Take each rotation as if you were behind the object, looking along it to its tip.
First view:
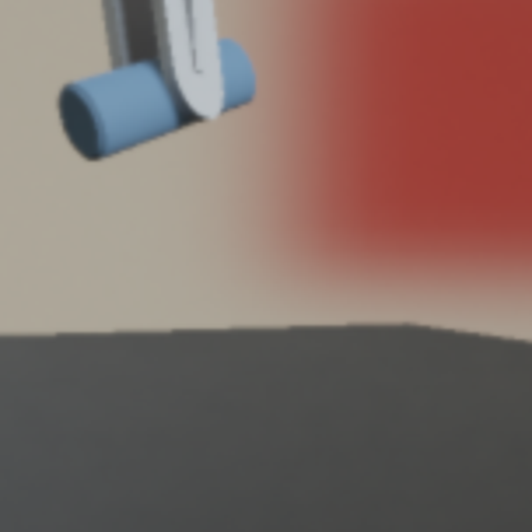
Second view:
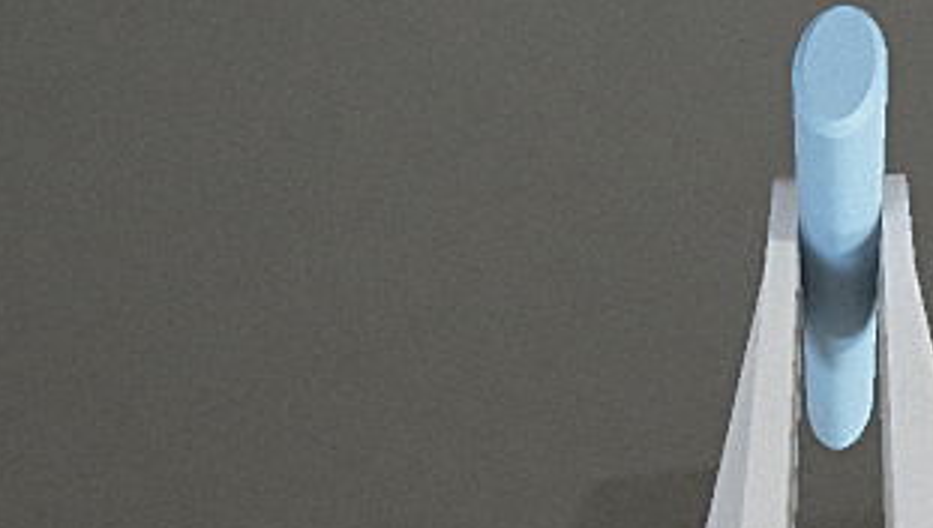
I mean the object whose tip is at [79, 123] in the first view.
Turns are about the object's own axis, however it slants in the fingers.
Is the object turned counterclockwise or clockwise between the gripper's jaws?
clockwise
